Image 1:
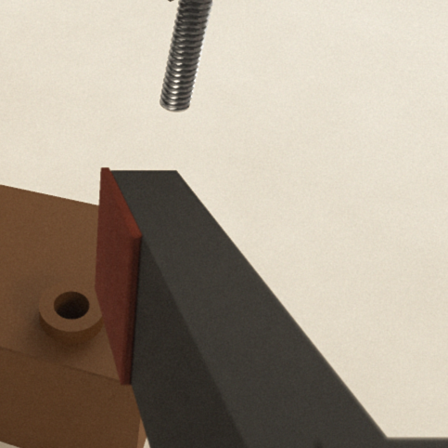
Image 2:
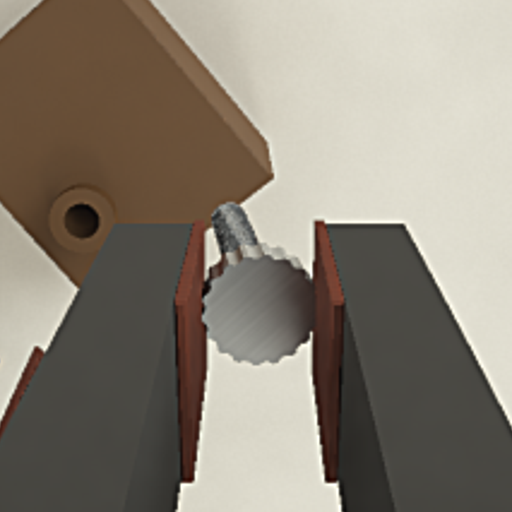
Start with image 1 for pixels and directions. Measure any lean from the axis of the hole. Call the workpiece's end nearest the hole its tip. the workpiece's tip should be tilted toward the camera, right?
no

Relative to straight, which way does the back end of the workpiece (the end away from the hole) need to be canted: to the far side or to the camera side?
Camera side

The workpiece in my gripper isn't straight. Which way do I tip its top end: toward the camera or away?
Toward the camera.

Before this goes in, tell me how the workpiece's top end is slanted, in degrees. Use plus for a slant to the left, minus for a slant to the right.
-5°

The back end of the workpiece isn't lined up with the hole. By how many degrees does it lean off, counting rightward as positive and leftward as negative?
+5°

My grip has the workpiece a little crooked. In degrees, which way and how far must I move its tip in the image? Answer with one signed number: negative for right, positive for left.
-5°

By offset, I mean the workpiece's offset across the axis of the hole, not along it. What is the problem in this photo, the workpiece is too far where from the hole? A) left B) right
B

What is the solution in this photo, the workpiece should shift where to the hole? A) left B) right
A

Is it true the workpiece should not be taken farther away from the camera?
Yes

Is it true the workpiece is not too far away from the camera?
No

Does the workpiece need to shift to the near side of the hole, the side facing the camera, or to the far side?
near
